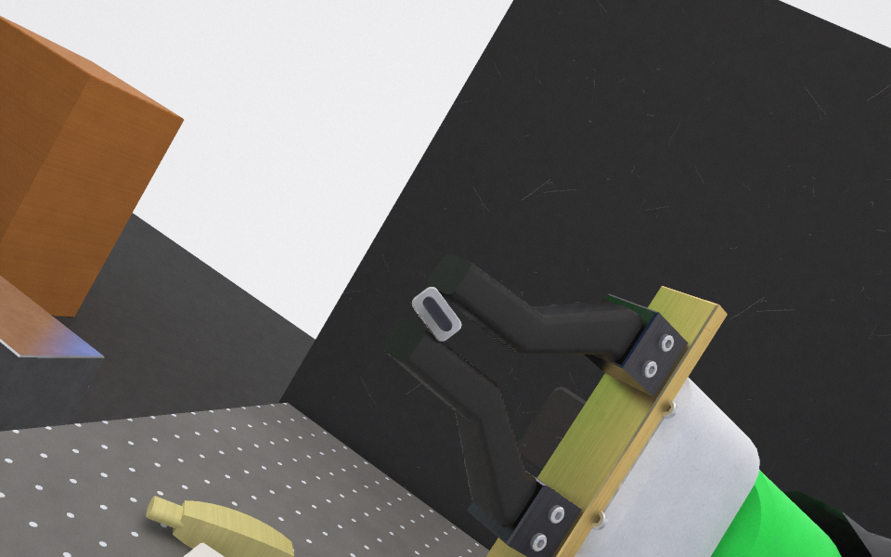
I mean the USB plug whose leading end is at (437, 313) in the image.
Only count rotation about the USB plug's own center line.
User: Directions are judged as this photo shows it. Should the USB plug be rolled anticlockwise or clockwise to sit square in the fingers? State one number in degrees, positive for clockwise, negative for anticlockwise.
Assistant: -18.7
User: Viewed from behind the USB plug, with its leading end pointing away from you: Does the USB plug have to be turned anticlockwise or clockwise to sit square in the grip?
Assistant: Clockwise
